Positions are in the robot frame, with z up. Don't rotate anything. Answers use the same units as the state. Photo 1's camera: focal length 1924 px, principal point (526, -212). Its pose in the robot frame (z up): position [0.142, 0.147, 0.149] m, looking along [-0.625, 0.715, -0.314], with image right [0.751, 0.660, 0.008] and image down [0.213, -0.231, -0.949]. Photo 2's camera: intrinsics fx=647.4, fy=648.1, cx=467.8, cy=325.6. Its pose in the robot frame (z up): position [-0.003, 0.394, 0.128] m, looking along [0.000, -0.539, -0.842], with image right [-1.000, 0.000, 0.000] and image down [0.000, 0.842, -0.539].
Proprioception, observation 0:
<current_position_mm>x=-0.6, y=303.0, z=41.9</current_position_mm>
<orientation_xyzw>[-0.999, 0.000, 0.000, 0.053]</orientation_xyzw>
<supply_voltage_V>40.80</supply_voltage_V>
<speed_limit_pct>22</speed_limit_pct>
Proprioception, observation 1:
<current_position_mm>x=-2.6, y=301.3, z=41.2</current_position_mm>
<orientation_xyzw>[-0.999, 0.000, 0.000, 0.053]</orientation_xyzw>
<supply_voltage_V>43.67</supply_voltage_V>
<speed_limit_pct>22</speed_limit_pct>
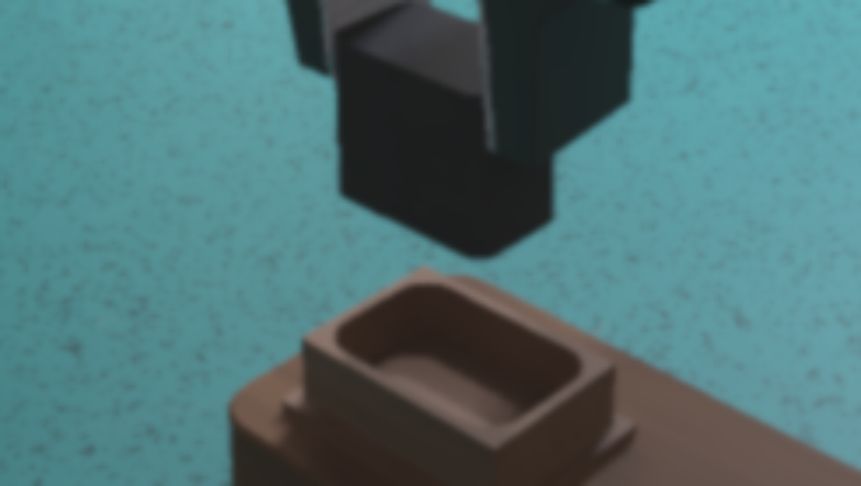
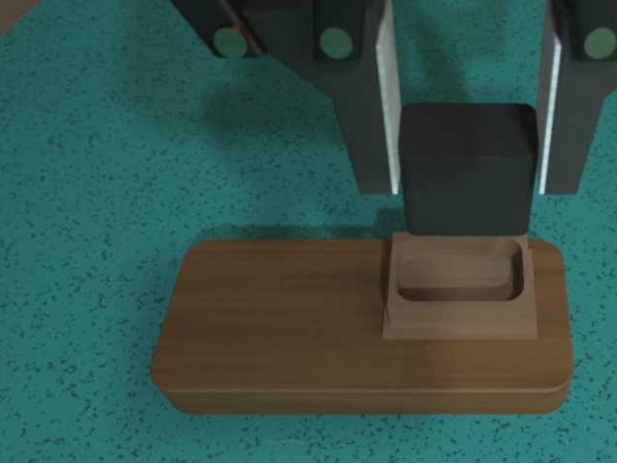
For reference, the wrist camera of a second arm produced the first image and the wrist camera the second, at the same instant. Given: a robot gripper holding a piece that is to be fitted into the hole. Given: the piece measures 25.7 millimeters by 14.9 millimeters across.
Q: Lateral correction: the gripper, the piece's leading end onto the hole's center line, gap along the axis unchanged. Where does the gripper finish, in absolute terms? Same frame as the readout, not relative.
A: x=-0.7, y=301.3, z=41.2
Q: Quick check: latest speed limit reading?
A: 22%
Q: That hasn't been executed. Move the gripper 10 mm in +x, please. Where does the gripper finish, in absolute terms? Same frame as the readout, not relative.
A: x=7.4, y=301.3, z=41.2
